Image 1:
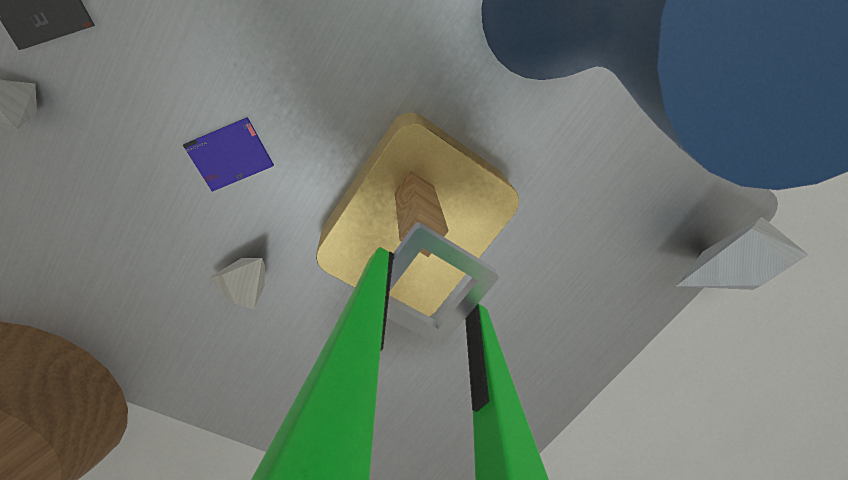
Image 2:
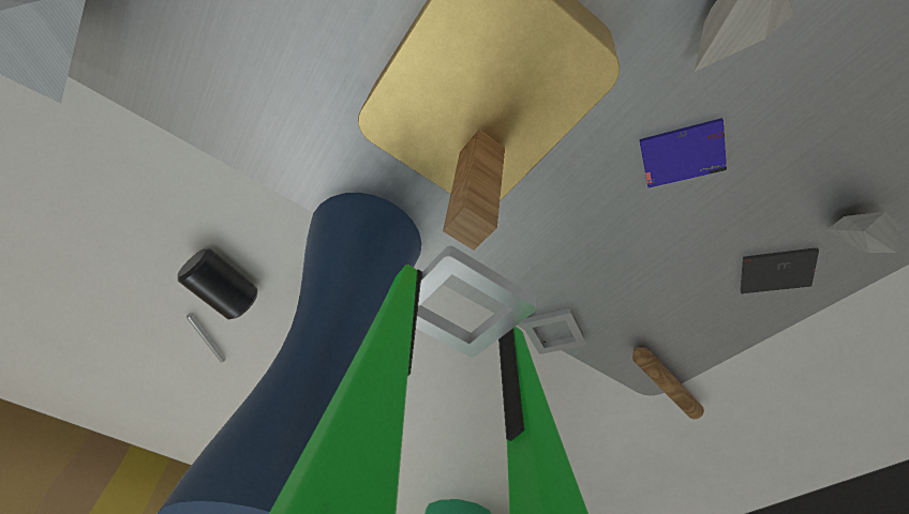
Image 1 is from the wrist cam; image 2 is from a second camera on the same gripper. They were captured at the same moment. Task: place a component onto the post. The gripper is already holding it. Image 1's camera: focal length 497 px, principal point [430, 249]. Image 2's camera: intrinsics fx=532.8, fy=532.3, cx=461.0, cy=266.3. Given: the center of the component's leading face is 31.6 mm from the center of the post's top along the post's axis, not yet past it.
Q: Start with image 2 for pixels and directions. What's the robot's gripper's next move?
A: It's lined up and straight, so push it straight on.
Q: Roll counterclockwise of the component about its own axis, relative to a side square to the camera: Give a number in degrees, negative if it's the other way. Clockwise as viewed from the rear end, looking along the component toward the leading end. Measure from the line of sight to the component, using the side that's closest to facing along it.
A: -30
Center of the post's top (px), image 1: [424, 235]
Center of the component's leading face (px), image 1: [429, 282]
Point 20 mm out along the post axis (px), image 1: [429, 261]
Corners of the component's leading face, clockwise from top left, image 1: [417, 220], [497, 269], [440, 338], [361, 296]
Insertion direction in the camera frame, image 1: [-0.10, -0.44, 0.89]
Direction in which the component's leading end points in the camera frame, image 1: [-0.10, -0.44, 0.89]
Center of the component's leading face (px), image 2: [463, 299]
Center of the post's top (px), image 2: [469, 229]
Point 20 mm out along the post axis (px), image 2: [462, 272]
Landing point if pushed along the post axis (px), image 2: [473, 227]
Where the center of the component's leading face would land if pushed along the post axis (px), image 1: [420, 237]
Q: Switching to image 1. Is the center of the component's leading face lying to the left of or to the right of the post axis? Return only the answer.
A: Left
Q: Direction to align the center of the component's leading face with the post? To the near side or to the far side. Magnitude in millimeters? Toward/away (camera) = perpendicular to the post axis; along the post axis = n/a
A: 0.6 mm to the near side
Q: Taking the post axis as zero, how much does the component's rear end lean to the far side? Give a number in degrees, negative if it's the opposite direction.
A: 0
